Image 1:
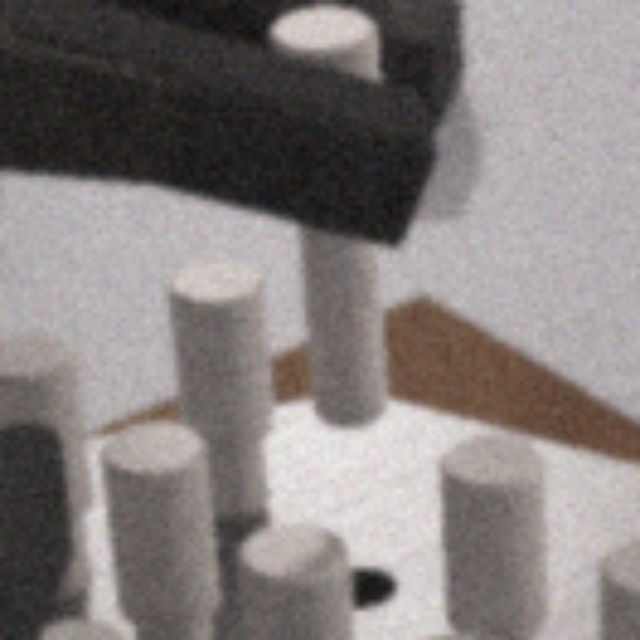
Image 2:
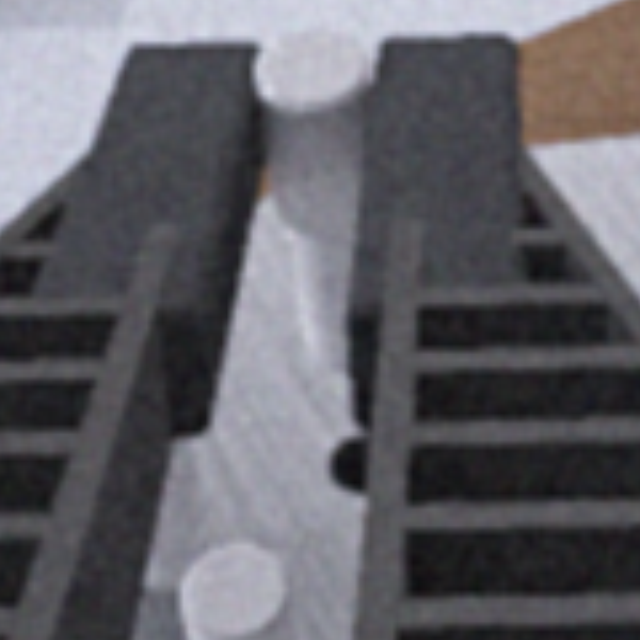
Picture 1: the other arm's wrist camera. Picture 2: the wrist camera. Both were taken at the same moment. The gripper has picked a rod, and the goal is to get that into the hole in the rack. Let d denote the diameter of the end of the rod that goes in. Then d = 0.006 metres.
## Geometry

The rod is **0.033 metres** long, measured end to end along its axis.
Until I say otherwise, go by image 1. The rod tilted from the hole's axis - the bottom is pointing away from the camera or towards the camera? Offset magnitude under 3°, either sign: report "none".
none

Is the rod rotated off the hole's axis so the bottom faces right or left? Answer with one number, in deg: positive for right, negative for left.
1
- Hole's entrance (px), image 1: (360, 587)
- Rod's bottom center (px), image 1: (351, 413)
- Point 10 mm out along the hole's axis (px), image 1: (353, 485)
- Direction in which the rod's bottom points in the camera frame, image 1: [0.03, 0.82, 0.57]
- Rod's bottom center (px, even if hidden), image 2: (343, 347)
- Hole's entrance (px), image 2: (363, 464)
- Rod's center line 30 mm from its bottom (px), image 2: (316, 94)
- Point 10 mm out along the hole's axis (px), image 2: (355, 396)
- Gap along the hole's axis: 16 mm
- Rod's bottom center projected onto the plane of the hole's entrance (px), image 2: (357, 462)
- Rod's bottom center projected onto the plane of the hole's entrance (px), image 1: (362, 583)
